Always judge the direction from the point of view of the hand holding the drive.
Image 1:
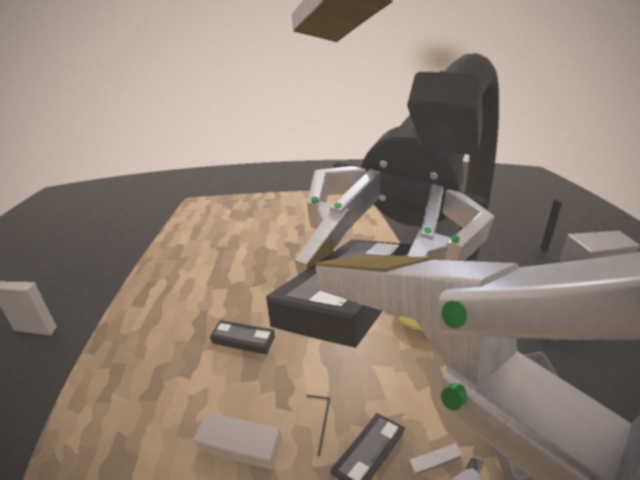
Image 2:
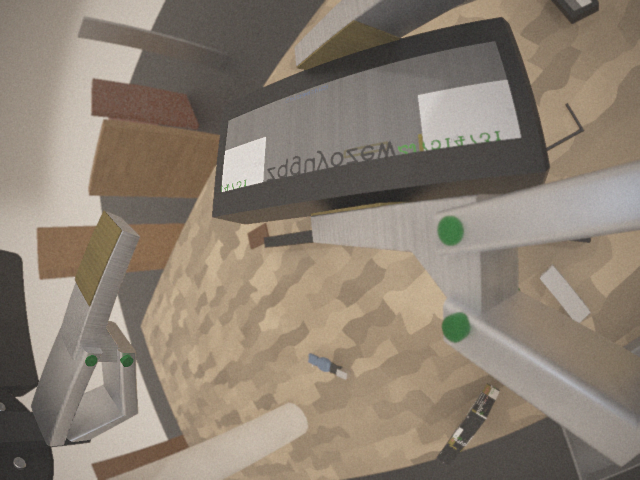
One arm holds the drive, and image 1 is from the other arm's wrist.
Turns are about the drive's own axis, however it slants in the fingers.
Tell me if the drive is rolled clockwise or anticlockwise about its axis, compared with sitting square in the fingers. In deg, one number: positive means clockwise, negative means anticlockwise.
12
